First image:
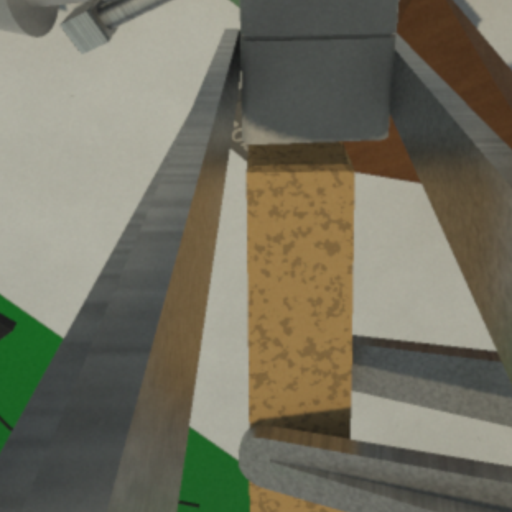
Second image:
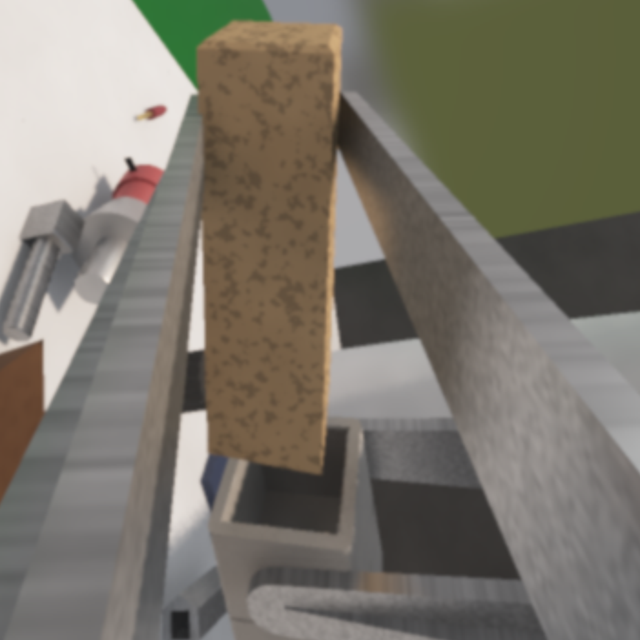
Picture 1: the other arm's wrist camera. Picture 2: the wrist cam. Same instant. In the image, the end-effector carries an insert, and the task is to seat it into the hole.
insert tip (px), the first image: (297, 145)
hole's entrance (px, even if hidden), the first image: (307, 106)
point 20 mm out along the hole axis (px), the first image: (305, 176)
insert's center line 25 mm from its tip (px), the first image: (296, 236)
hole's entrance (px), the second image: (289, 470)
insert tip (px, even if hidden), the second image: (273, 419)
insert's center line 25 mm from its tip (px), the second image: (273, 329)
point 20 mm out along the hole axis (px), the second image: (275, 399)
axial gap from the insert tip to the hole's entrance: 0.0125 m
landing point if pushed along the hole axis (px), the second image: (281, 462)
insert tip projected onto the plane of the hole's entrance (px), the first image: (297, 102)

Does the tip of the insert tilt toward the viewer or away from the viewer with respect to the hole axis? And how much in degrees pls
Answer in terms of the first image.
10 degrees away

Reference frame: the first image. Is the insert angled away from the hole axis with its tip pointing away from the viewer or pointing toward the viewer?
away

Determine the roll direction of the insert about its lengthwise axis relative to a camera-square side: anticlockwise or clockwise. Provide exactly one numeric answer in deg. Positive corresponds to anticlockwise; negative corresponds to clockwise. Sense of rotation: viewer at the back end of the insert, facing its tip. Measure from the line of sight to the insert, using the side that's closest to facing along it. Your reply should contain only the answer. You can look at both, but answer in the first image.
-4

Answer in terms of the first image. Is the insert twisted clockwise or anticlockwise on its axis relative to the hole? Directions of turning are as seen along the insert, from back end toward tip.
anticlockwise

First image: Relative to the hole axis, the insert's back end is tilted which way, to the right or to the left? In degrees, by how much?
1 degree right

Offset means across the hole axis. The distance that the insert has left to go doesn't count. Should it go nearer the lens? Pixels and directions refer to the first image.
Yes

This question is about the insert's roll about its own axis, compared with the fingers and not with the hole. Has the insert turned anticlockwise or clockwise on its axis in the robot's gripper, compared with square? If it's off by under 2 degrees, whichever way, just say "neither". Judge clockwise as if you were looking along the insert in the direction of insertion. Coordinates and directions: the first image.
clockwise

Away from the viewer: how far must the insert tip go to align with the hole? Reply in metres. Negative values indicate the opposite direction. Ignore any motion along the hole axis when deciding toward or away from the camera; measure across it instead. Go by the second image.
-0.0028

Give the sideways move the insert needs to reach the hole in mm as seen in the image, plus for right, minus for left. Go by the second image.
+1.5 mm
